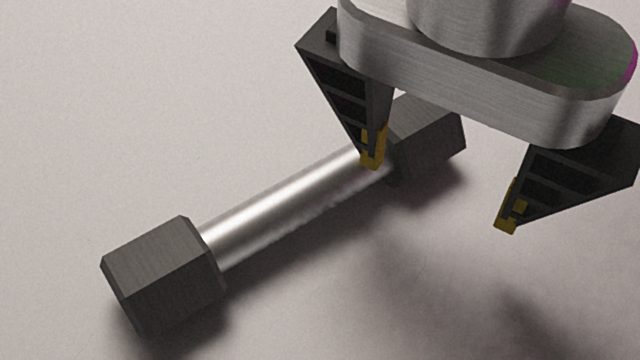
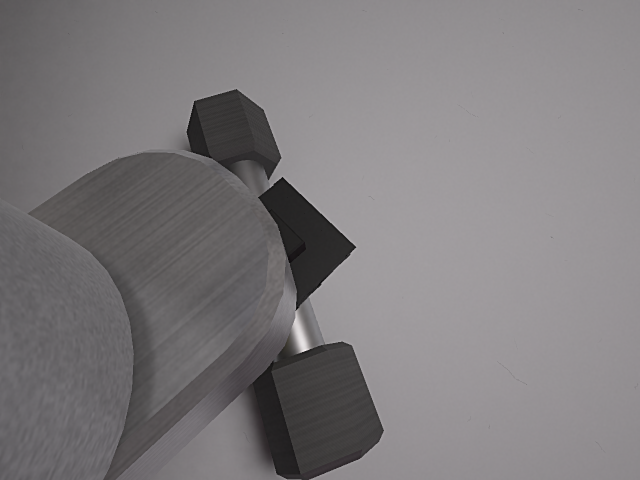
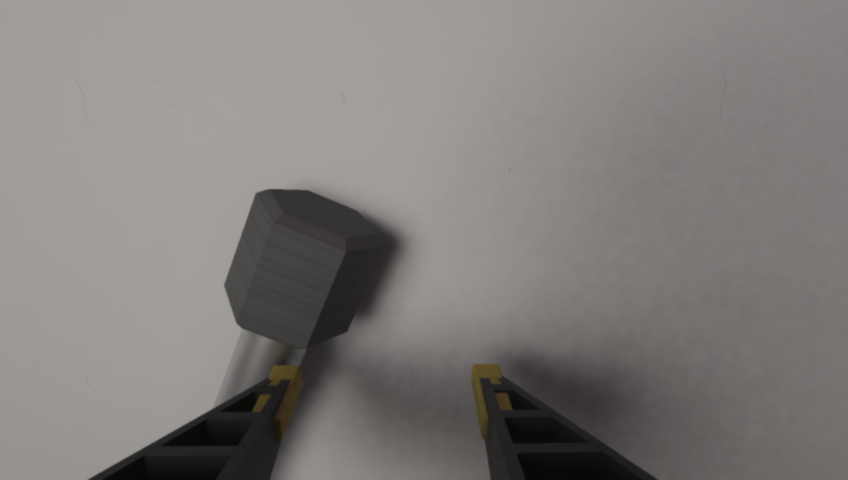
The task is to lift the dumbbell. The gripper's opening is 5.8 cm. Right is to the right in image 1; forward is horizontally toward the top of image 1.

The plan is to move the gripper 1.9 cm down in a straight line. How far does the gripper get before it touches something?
About 0.3 cm
